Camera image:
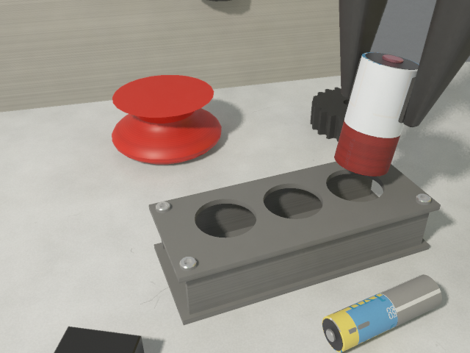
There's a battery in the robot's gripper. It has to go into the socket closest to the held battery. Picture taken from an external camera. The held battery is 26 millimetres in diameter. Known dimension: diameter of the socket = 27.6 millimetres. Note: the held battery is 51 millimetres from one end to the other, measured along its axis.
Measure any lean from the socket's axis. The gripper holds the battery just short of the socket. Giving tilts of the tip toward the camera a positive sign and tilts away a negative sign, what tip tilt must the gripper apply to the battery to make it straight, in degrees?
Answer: -8°
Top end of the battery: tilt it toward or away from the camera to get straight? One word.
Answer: toward
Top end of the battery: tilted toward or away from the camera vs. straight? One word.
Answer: away
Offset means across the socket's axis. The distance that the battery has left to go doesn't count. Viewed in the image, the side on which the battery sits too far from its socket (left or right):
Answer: Right
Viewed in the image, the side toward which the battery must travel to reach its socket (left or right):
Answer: Left
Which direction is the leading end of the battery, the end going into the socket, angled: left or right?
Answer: left
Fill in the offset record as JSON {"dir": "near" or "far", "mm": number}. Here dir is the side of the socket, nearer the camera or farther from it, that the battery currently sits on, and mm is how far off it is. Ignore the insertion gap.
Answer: {"dir": "far", "mm": 3.0}
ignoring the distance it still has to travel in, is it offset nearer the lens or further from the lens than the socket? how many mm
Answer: further from the lens, 3.0 mm
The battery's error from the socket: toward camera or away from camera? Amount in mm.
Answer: Away from camera, 3.0 mm.
